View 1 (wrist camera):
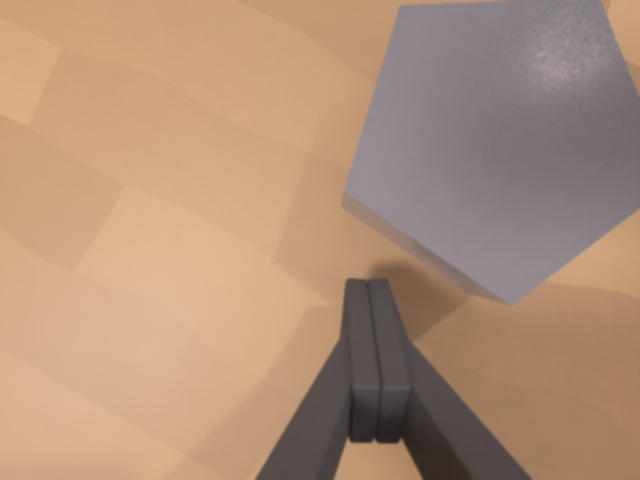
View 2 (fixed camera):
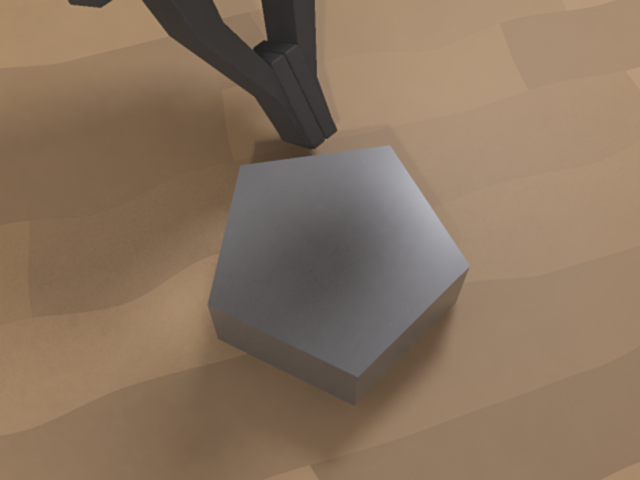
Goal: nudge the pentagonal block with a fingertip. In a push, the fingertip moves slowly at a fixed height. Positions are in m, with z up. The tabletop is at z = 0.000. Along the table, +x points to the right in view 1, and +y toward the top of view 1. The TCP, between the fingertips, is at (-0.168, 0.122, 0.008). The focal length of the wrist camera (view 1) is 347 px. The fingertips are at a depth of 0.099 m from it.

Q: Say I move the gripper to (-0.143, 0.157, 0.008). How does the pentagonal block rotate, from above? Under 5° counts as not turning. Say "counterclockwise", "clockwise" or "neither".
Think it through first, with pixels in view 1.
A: The push goes from (364, 305) to (452, 181).
In view 1, it goes mostly up.
The center of mass is at (479, 151). Projected to the push's height, it's at (471, 156).
The push's line passes through the center of mass.
Pushing up, through the center of mass, slides it with almost no turn.
Answer: neither

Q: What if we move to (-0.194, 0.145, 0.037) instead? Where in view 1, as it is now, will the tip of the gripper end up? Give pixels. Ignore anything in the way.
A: (252, 214)
